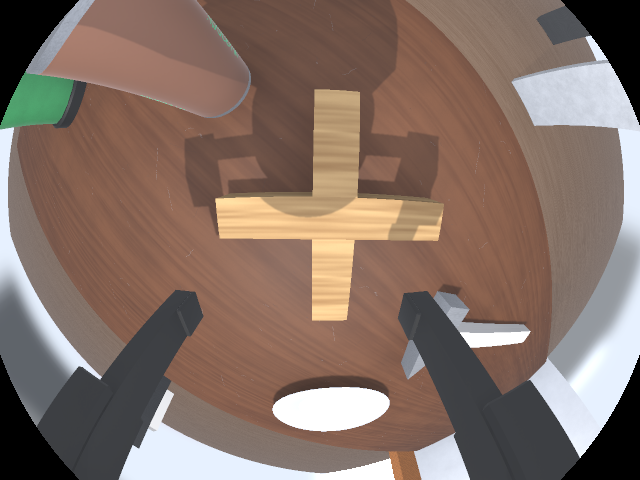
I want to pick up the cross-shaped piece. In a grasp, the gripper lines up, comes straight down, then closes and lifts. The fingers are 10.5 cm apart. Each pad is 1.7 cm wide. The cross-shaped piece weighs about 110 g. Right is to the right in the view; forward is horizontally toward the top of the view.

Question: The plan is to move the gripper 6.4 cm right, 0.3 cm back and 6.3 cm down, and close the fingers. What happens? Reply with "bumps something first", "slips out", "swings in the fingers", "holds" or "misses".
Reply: bumps something first

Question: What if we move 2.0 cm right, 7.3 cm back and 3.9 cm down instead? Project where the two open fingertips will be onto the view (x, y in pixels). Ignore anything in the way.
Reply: (266, 346) and (389, 343)

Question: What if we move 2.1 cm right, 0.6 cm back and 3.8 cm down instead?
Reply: (254, 281) and (408, 278)
